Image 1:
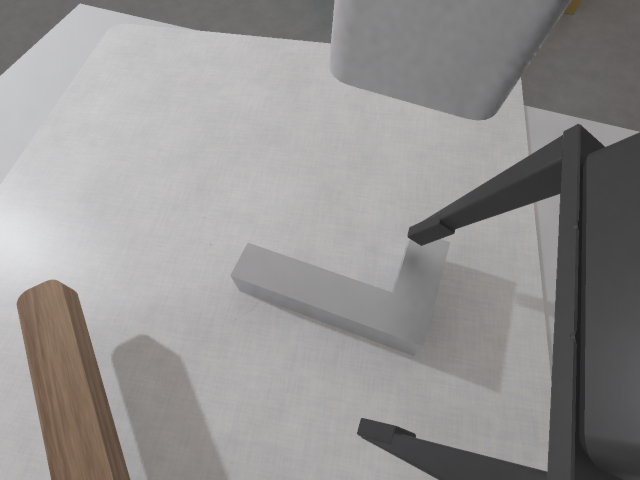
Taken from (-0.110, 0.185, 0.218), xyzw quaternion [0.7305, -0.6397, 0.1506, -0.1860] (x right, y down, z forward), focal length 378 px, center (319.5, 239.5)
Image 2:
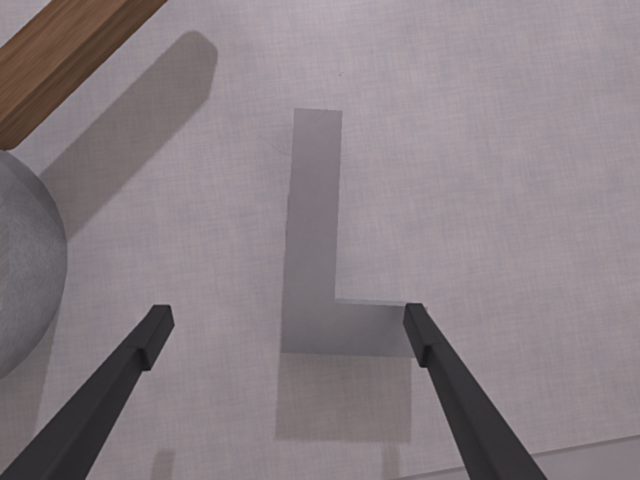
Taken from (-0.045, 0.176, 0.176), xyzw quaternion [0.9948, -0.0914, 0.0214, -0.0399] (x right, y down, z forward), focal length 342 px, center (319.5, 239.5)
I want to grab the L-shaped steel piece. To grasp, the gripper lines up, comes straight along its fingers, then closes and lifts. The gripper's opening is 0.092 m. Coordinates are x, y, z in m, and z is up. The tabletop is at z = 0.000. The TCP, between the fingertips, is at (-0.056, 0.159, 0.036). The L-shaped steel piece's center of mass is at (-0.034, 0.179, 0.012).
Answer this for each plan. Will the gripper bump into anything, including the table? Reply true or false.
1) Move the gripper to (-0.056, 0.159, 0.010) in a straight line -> true
